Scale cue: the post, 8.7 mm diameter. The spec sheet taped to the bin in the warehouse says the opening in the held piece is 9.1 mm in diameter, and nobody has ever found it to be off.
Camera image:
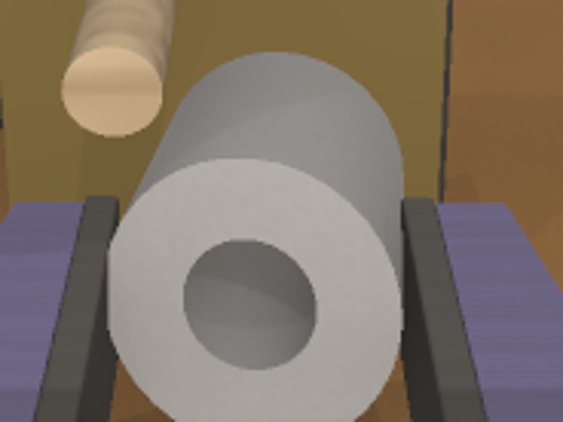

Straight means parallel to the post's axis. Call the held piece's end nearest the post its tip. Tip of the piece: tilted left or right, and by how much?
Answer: Right by 9°
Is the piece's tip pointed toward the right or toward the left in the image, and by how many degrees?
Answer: Toward the right, 9°
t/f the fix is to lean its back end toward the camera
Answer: false
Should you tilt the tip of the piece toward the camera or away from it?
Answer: toward
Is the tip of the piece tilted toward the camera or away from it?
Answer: away
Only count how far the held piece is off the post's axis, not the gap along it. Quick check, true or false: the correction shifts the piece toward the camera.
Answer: True
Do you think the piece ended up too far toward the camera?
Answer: No
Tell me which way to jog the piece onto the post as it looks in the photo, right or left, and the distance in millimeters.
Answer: Left, 15.1 millimeters
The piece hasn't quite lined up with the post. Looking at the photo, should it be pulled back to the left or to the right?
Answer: It should be pulled back to the left.
